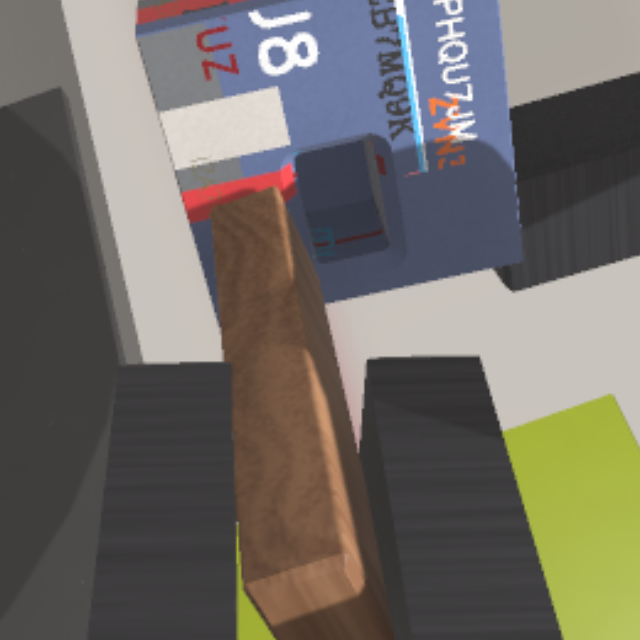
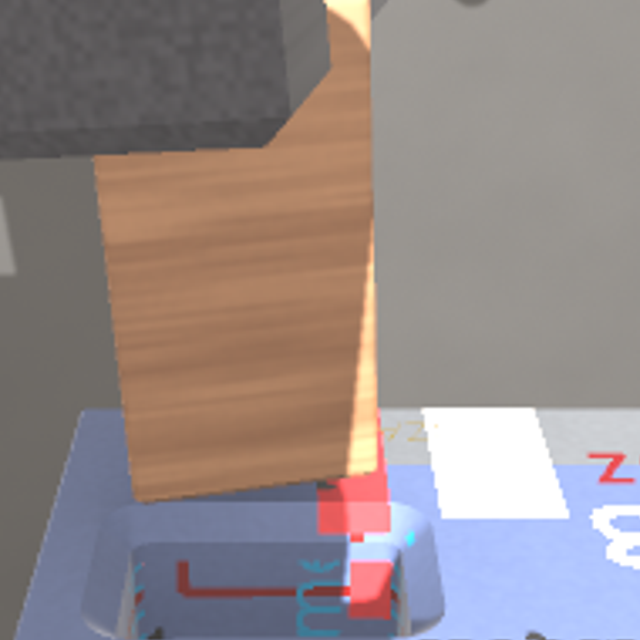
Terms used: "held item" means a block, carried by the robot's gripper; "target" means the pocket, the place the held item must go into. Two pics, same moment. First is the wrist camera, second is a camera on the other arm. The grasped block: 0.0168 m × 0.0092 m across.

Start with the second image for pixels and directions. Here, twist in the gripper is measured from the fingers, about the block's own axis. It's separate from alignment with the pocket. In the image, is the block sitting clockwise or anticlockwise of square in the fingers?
anticlockwise
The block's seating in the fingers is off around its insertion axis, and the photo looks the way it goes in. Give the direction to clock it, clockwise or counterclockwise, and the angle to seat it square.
clockwise, 20°
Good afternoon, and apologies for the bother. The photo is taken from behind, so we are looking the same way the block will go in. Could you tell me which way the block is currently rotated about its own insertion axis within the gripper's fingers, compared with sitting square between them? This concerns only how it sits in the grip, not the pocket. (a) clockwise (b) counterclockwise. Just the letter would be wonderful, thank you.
b
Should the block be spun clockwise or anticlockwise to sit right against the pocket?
clockwise
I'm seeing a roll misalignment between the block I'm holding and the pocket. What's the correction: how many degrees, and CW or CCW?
10° CW
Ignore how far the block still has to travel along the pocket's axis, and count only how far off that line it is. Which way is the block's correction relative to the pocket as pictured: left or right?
Right
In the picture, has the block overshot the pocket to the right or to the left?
It has overshot to the left.
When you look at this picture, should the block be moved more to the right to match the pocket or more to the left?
right
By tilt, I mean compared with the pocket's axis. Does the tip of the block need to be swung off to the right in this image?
No.
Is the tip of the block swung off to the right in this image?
Yes.
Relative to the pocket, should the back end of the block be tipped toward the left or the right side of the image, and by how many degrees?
Toward the right side, 2 degrees
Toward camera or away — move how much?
11.2 mm toward the camera.
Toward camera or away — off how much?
11.2 mm away from the camera.
